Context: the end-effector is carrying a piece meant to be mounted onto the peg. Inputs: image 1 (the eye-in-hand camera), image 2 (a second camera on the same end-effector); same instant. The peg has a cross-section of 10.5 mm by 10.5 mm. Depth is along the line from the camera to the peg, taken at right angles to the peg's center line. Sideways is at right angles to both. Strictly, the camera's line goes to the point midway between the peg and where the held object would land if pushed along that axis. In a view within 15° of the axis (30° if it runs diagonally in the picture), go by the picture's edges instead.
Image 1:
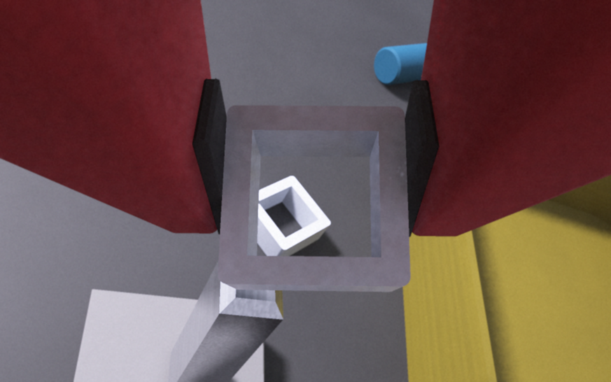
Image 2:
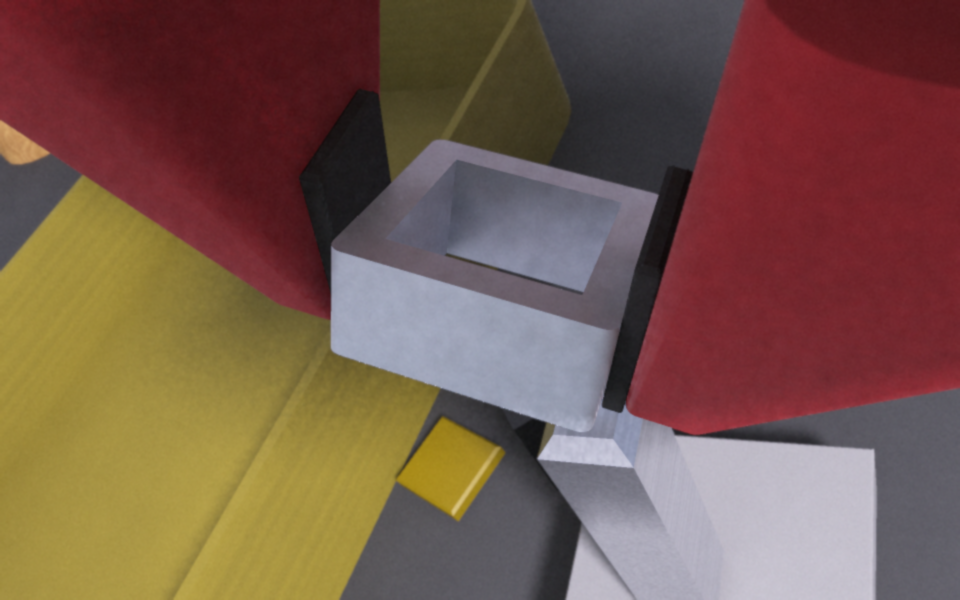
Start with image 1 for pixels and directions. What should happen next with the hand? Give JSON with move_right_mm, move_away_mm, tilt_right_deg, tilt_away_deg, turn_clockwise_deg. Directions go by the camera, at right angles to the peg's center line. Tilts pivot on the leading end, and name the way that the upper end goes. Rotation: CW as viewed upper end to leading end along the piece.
{"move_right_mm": -1.2, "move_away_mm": -2.9, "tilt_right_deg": 7, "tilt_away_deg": 31, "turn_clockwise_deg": 0}
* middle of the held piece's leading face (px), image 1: (314, 209)
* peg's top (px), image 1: (255, 280)
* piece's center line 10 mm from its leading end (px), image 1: (314, 191)
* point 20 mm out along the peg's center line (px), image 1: (299, 215)
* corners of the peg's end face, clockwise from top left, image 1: (236, 260), (274, 265), (275, 301), (235, 297)
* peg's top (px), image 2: (588, 409)
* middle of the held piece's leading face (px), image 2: (496, 317)
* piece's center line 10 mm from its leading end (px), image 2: (511, 220)
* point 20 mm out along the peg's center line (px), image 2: (525, 295)
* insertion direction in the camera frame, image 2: [0.37, 0.60, 0.71]
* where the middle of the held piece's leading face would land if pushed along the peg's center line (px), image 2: (562, 423)
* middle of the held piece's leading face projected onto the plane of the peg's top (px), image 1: (270, 272)
